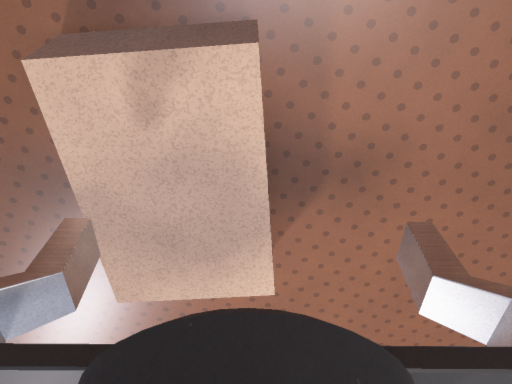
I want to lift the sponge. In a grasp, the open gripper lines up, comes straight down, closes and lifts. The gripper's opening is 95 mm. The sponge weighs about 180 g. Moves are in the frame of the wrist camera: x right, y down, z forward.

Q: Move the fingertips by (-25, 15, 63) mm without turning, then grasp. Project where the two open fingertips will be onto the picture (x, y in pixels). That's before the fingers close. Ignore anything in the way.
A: (95, 254) and (300, 256)

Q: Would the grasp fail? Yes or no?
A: No
